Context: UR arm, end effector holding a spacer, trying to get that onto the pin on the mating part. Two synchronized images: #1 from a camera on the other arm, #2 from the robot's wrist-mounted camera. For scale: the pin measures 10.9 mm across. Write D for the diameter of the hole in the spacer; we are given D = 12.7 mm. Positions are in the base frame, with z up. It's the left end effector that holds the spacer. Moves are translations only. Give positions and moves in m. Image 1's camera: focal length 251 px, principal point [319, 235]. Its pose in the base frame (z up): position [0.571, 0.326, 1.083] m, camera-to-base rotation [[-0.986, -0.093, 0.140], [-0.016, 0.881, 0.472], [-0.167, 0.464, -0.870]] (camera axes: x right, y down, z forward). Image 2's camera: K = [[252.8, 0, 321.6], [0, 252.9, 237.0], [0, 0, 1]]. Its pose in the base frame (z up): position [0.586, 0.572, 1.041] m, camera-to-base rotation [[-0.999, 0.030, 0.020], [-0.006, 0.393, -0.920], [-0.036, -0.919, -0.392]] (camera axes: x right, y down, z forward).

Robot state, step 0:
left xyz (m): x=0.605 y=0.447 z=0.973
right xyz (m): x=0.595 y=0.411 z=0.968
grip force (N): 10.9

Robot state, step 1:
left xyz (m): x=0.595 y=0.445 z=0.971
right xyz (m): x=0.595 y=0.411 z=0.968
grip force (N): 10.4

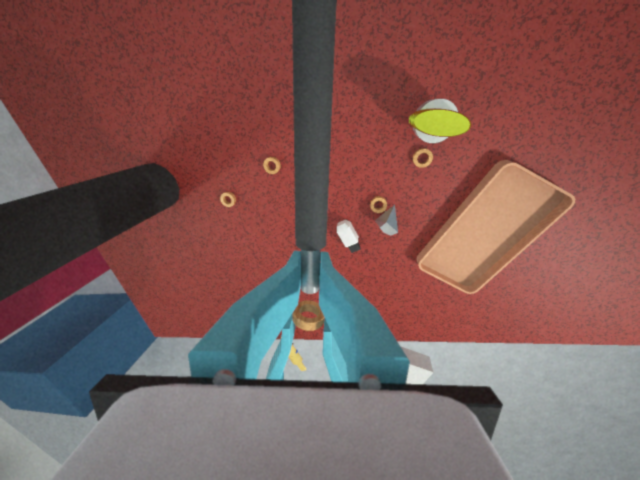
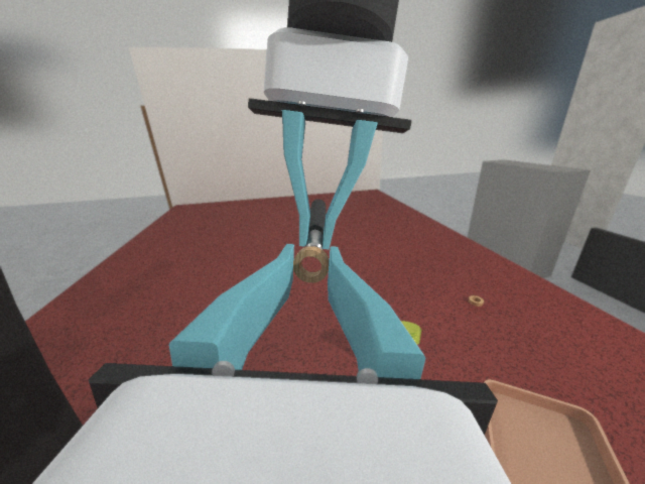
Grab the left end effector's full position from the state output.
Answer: x=0.595 y=0.445 z=0.971
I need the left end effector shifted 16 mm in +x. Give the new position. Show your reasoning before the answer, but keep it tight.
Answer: Now at x=0.595 y=0.445 z=0.971
Move by x=0.016 y=0.000 z=0.000
x: 0.595 + 0.016 = 0.611
y: 0.445 + 0.000 = 0.445
z: 0.971 + 0.000 = 0.971
Answer: x=0.611 y=0.445 z=0.971
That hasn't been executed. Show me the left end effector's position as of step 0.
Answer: x=0.605 y=0.447 z=0.973
